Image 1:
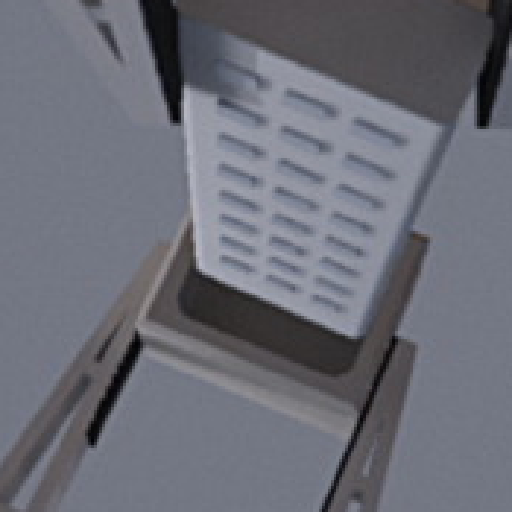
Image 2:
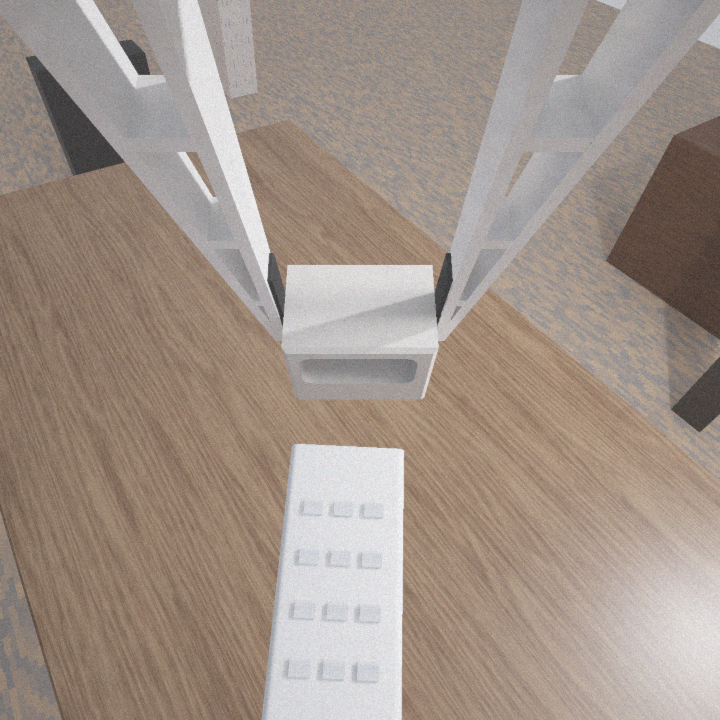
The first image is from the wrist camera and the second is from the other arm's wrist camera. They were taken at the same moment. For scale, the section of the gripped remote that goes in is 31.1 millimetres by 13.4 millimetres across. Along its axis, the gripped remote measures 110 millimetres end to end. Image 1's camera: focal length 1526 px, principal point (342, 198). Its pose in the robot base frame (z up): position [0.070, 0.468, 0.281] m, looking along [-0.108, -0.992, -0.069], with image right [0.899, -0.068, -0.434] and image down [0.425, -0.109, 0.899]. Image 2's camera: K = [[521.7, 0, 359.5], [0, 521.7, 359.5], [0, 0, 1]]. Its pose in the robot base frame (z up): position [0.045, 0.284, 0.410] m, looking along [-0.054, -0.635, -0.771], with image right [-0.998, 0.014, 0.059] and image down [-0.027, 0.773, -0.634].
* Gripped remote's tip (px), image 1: (293, 269)
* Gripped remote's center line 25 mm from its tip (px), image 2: (342, 545)
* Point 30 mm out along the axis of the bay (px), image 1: (275, 260)
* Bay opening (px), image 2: (358, 371)
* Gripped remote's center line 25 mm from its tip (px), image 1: (299, 232)
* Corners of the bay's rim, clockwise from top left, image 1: (209, 226), (382, 297), (346, 383), (170, 310)
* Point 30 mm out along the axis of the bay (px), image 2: (358, 468)
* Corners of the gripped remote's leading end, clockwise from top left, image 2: (291, 443), (404, 448), (400, 462), (296, 457)
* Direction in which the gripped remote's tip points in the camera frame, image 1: [-0.07, 0.28, 0.96]
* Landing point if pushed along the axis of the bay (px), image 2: (348, 373)
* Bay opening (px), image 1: (276, 304)
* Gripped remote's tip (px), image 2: (347, 453)
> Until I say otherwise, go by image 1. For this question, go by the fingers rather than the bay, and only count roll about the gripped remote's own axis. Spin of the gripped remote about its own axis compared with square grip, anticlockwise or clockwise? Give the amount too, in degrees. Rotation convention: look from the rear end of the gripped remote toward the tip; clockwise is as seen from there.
23° clockwise
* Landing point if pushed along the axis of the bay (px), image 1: (293, 305)
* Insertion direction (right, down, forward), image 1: [-0.03, 0.31, 0.95]
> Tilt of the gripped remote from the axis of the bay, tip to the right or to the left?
Left
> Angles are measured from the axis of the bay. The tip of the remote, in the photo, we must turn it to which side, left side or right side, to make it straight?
right
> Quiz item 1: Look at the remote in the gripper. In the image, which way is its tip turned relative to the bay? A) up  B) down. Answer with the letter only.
A
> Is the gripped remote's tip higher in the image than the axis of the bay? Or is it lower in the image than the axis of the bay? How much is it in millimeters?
0.3 mm lower
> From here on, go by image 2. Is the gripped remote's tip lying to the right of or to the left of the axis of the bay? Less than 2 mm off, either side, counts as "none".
Left
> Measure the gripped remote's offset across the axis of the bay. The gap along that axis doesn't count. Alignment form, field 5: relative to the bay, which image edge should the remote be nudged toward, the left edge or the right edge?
Right edge
